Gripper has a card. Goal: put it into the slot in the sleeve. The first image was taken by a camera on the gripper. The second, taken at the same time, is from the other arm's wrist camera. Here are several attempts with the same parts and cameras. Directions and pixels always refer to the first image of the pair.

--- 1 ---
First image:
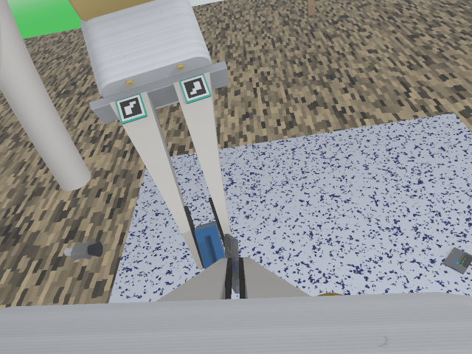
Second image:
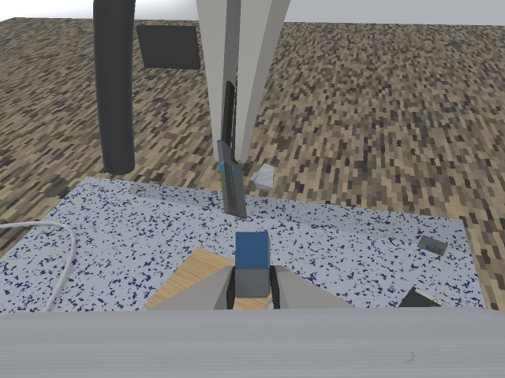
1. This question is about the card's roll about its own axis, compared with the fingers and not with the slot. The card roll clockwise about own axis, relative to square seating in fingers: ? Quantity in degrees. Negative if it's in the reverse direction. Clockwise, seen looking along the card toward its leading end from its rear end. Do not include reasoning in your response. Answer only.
0
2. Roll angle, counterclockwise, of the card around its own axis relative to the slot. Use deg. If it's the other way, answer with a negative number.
-14
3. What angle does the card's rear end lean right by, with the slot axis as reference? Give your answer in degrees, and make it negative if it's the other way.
7
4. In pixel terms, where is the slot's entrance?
(213, 257)
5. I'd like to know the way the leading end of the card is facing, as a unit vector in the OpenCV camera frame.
[-0.18, 0.06, 0.98]

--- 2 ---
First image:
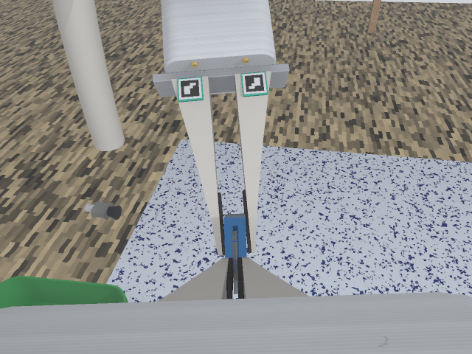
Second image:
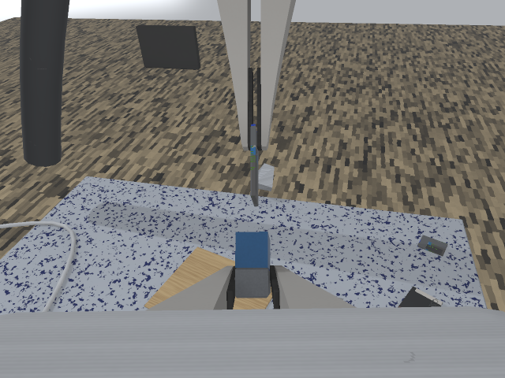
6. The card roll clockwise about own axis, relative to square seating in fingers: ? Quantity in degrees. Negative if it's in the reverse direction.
0
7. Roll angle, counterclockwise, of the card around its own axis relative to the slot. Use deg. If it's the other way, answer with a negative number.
0
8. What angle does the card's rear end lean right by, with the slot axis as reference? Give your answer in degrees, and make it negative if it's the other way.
0
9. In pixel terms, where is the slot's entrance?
(235, 247)
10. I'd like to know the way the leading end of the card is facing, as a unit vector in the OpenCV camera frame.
[-0.01, 0.00, 1.00]

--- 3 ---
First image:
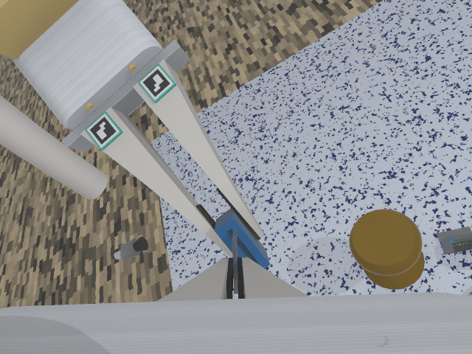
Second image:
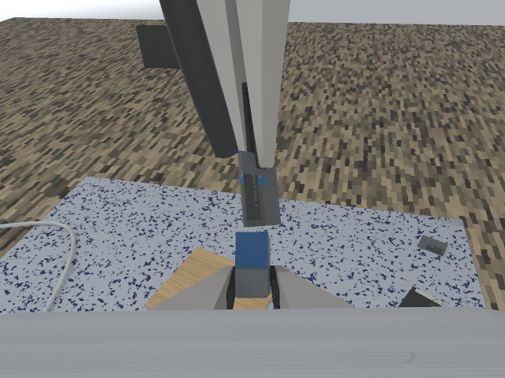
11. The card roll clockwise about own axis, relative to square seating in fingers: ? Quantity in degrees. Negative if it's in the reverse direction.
0
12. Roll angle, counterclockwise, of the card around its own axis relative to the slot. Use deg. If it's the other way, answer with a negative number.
-36
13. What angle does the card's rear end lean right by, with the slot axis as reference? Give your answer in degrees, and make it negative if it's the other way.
0
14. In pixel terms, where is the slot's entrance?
(242, 248)
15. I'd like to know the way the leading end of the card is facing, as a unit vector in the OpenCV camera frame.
[-0.01, 0.00, 1.00]

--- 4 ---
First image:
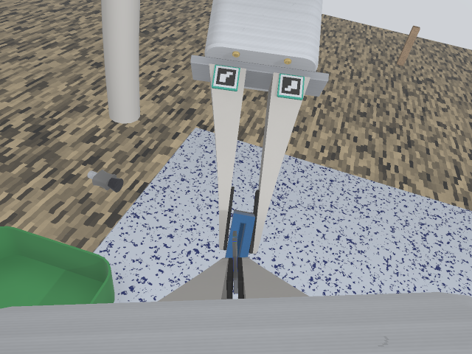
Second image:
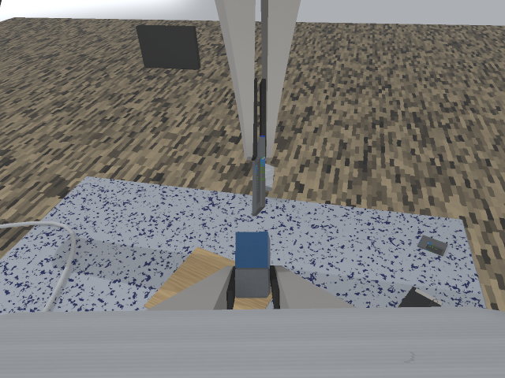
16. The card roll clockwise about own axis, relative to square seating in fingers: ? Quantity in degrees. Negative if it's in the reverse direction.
0
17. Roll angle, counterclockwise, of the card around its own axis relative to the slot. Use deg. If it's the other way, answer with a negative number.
12
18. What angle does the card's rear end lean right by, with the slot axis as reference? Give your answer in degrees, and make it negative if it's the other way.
0
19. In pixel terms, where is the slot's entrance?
(239, 244)
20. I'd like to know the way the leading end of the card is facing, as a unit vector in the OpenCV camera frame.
[-0.01, 0.00, 1.00]
